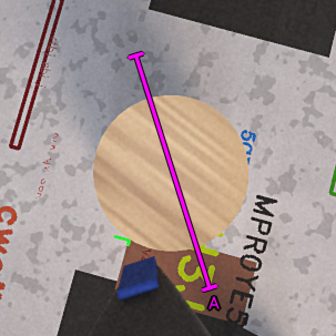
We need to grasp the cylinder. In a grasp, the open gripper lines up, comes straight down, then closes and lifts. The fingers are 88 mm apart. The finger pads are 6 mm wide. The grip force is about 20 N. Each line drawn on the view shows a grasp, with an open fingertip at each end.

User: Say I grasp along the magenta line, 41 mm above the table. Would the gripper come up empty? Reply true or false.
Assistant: false
